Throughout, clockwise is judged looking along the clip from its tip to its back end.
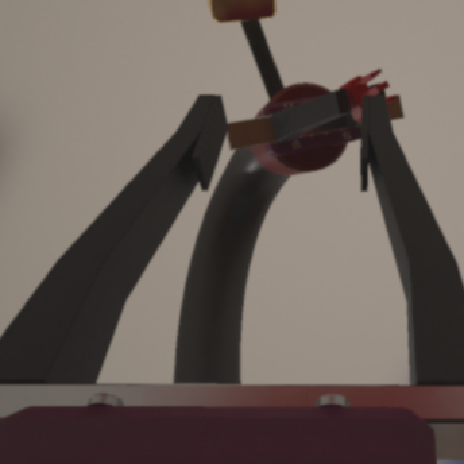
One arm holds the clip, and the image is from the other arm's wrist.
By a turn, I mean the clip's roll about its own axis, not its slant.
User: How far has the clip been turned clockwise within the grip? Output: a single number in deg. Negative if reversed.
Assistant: -19.0
